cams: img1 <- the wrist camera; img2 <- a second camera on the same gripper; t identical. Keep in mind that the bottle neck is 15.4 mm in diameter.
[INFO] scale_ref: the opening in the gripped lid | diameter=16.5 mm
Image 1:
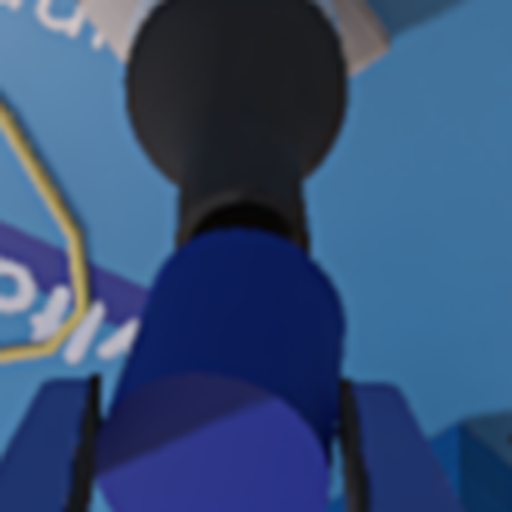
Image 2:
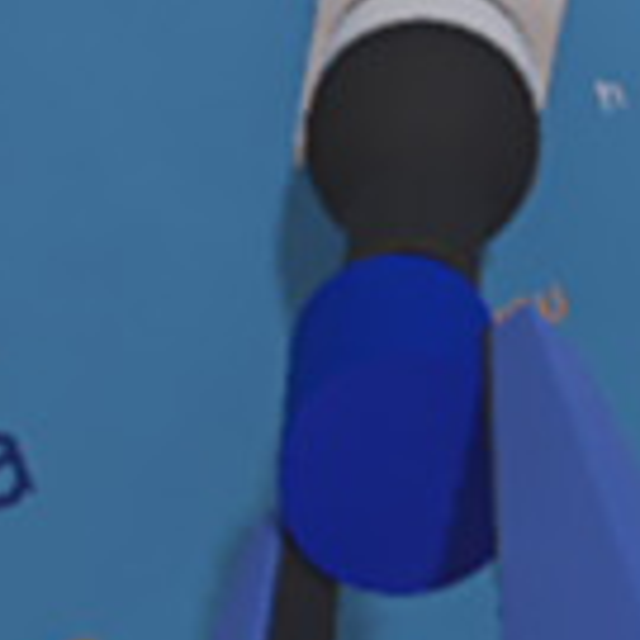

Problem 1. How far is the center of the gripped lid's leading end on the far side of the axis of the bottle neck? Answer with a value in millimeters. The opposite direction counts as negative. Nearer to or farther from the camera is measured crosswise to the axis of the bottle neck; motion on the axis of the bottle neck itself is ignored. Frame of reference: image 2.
-1

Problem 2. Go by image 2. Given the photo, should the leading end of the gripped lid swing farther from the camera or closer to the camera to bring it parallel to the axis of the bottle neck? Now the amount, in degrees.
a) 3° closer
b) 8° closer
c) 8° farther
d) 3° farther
b

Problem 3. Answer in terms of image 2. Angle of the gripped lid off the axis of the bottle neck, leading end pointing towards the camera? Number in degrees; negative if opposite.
-8

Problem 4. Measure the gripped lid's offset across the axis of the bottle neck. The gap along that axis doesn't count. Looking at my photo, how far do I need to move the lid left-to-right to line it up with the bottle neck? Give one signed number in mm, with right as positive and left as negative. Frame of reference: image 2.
+1 mm

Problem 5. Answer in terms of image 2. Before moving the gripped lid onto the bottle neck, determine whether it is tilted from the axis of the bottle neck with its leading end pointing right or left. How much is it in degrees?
left, 5°

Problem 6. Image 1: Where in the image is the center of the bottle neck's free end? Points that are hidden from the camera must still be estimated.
(243,251)

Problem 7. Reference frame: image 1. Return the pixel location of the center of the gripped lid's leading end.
(246,317)

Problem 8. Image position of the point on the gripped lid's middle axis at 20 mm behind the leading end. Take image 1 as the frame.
(214,455)

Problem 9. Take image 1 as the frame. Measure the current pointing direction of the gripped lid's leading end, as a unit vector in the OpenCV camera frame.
[0.15, -0.32, 0.94]

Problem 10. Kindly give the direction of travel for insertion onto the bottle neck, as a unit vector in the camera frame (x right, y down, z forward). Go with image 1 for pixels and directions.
[-0.02, -0.29, 0.96]

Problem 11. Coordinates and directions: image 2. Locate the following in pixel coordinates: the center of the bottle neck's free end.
(408,308)

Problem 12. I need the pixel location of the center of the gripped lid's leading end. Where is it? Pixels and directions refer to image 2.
(394,356)

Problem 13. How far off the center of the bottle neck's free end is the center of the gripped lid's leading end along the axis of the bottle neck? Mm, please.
10 mm

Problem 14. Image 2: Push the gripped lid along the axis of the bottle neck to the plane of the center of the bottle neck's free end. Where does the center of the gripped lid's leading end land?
(399,300)

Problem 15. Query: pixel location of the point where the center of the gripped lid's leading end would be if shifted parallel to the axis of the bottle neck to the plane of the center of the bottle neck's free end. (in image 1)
(243,261)
